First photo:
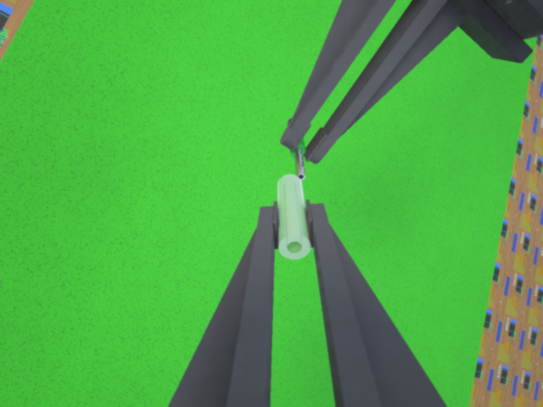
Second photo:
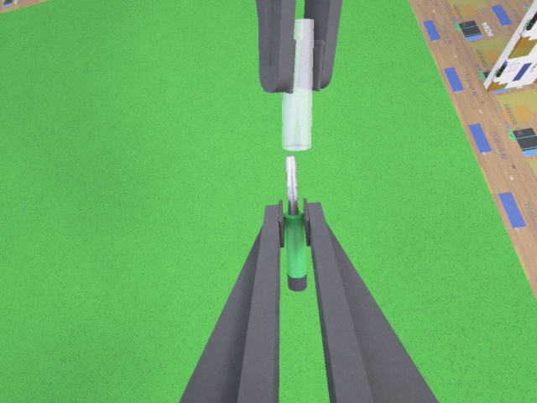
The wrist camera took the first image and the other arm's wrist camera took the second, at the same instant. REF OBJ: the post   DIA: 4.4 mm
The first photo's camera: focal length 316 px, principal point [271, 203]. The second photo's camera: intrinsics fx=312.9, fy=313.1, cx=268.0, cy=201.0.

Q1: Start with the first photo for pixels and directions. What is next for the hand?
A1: Swing the held component's tail end 4.7° away from the camera, pivoting on its leading end. Shift the held component 5.1 mm right and 2.2 mm toward the camera. Then push it straight on.
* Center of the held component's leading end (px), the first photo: [289, 184]
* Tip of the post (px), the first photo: [301, 176]
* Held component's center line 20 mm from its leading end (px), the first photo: [291, 211]
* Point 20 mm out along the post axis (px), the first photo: [304, 206]
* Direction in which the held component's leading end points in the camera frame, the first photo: [0.01, -0.54, 0.84]
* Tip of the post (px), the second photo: [290, 155]
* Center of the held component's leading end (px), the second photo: [296, 147]
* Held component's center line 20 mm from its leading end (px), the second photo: [296, 89]
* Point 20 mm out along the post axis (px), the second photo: [286, 95]
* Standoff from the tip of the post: 1.7 mm
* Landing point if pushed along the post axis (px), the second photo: [296, 152]
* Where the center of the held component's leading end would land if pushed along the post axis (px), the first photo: [289, 182]
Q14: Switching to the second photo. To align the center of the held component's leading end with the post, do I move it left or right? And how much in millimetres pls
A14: 2.4 mm left
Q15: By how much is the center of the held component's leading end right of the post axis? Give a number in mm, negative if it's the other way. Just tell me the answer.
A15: +2.4
